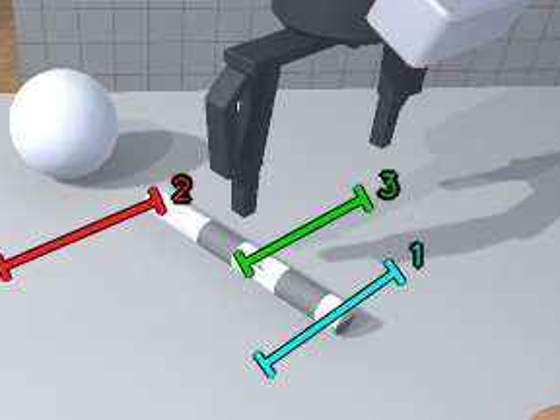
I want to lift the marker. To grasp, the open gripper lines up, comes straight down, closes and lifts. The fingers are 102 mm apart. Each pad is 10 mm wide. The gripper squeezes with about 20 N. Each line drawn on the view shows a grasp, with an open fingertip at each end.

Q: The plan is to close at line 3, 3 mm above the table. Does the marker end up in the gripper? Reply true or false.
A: false
